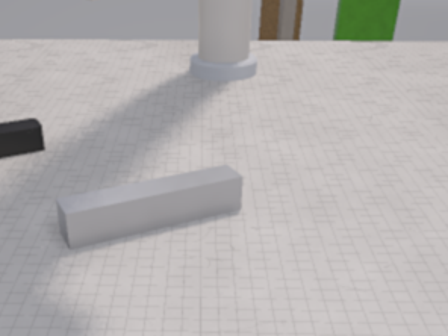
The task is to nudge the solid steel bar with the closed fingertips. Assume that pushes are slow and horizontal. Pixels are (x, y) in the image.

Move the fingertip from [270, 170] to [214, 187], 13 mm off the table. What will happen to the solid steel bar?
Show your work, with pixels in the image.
In the image, it goes mostly left.
The center of mass is at [153, 204].
The push's line passes through the center of mass.
Pushing left, through the center of mass, slides it with almost no turn.
Answer: It slides along with almost no turn.
